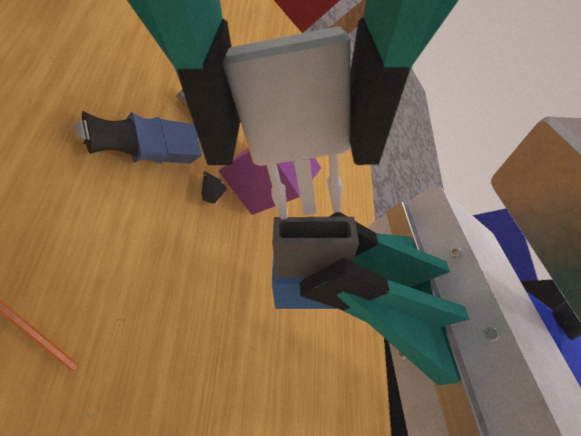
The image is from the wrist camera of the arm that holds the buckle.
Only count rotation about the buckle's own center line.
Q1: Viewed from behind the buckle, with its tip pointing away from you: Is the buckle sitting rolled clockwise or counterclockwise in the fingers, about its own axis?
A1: Counterclockwise
